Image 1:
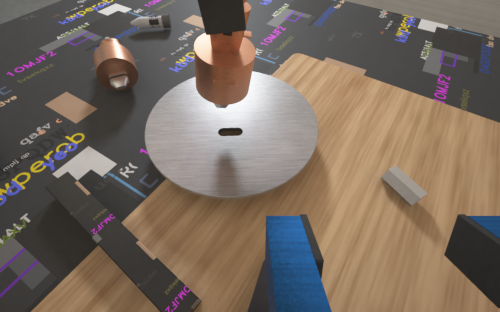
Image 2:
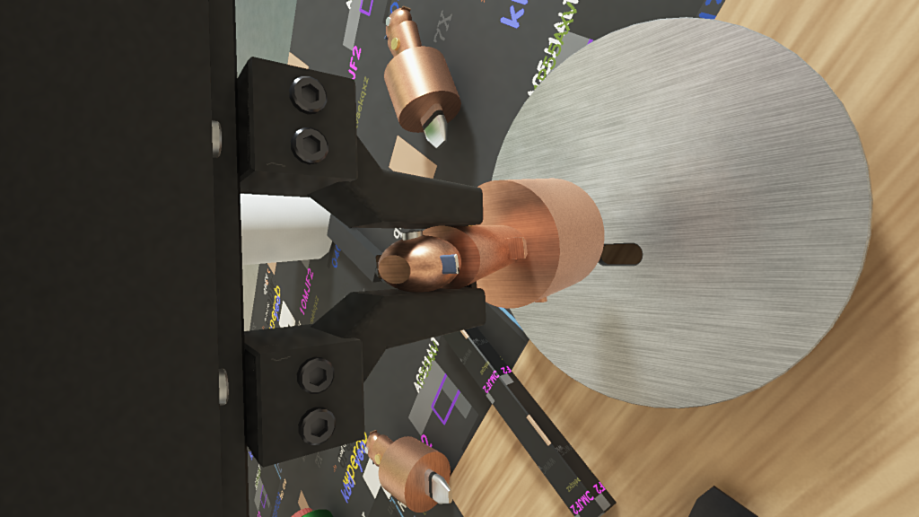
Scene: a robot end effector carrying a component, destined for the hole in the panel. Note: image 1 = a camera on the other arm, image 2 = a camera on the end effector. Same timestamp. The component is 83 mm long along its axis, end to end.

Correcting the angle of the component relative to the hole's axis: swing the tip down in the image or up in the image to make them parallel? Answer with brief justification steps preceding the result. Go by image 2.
Tip at (578,227)
50 mm back along its center line: (491,247)
If it were straight, that would be at (470,234)
The difference has a component of 15.8 px down in the image
At about 3.89 px/mm, that's 15.8 / 3.89 = 4.1 mm
Its rear end leans asin(4.1 / 50) = 5° that way, so its tip points up in the image
So: Down
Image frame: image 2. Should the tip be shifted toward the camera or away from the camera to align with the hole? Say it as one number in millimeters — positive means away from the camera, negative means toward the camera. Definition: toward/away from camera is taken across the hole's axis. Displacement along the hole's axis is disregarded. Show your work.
Image 2: tip at (578,227), hole at (617,254)
Image 1: tip at (221,106), hole at (230,131)
Let g be the gap along the axis, d the offset away from image 2's camera, and s the offset downward in image 2
s ≈ -10.6 mm
In image 2 it looks 11.1 mm out along the axis: 0.48 g + 0.87 d + 0.06 s = 11.1
In image 1 it looks 18.0 mm out along the axis: 0.67 g + 0.01 d - 0.74 s = 18.0
Solving: g = 15.1 mm, d = 5.2 mm
So: -5.2
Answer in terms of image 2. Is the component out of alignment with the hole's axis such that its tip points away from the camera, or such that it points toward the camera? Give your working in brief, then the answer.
Tip at (578,227)
50 mm back along its center line: (491,247)
If it were straight, that would be at (470,234)
The difference has a component of 18.1 px toward the camera
At about 2.74 px/mm, that's 18.1 / 2.74 = 6.6 mm
Its rear end leans asin(6.6 / 50) = 8° that way, so its tip points away from the camera
So: Away
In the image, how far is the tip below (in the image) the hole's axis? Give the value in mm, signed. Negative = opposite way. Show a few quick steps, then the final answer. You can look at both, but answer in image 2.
Tip at (578,227), hole at (617,254)
Gap along the axis ≈ 15.0 mm
Pushed straight in, it lands at (601,226)
Its miss has a component of 29.8 px up in the image
Scale that way ≈ 2.82 px/mm
Offset = 29.8 / 2.82 = 10.6 mm
So: -10.6
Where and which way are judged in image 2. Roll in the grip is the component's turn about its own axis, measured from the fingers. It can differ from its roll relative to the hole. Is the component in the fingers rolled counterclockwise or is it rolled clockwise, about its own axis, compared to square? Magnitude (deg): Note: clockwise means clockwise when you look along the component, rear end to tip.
Counterclockwise, 1 deg
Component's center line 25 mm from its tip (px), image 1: (223,78)
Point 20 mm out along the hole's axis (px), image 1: (228,111)
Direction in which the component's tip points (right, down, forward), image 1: [-0.15, 0.53, 0.83]
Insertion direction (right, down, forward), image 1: [-0.01, 0.60, 0.80]
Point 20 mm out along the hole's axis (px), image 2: (586,259)
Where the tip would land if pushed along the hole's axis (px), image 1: (222,121)
